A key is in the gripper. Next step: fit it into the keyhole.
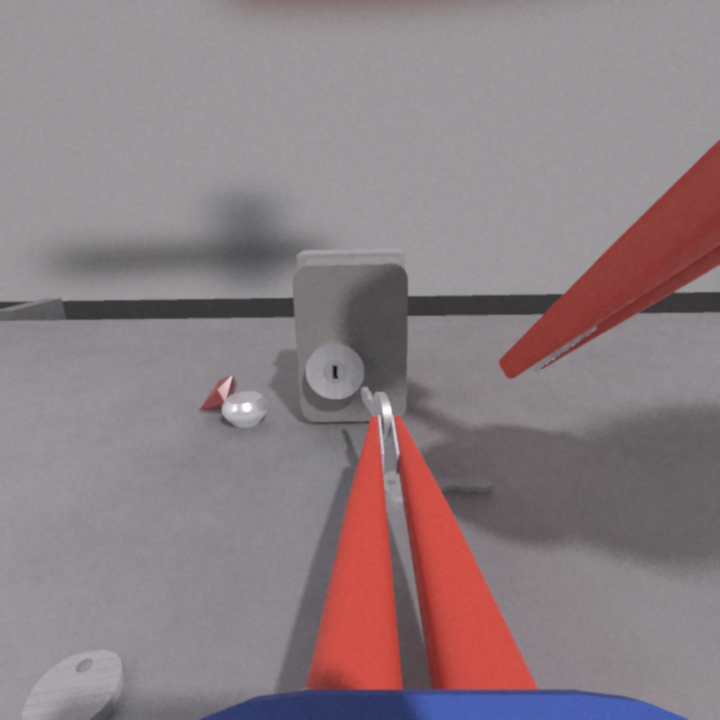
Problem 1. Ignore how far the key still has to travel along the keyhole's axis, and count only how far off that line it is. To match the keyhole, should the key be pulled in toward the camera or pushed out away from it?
Pulled in
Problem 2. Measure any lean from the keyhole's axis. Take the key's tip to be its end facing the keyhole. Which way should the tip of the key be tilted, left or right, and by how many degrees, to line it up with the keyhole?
Right, 10.7 degrees
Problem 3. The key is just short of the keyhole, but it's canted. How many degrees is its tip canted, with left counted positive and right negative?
+10.7°
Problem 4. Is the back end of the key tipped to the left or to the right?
right
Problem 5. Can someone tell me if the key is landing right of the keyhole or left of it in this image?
It's landing right of it.
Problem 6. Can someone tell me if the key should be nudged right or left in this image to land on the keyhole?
It should be nudged left.
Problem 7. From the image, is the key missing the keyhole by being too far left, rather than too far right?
No
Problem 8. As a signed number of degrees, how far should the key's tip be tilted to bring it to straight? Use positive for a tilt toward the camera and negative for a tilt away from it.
+4.9°
